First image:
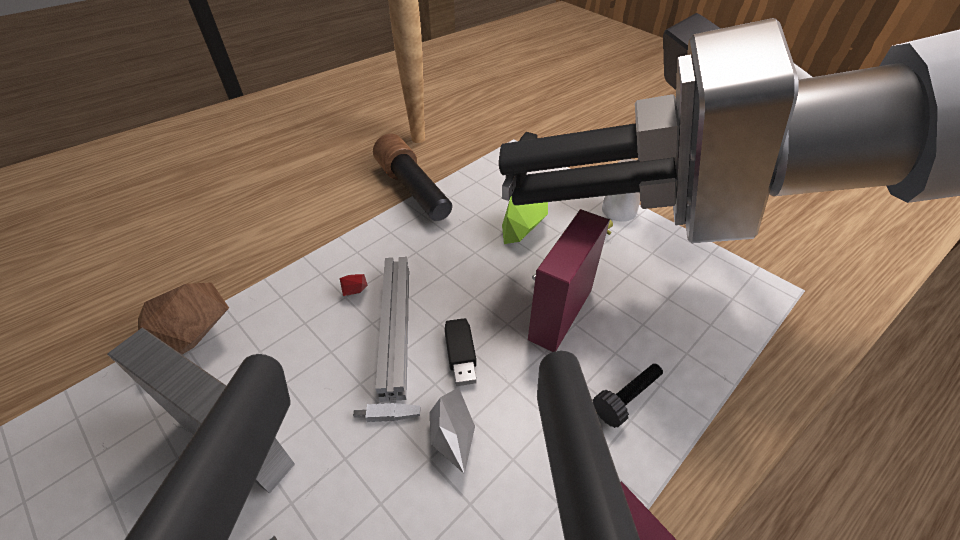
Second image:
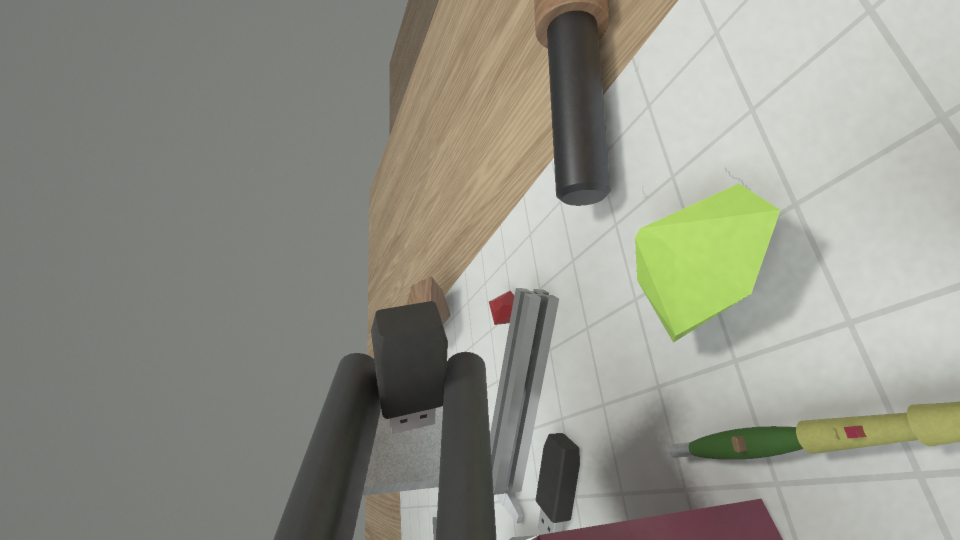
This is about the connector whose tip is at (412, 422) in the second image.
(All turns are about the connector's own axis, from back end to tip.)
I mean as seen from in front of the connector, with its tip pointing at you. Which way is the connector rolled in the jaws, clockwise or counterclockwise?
clockwise

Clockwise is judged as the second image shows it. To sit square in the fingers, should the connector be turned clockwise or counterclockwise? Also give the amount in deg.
clockwise, 16 degrees
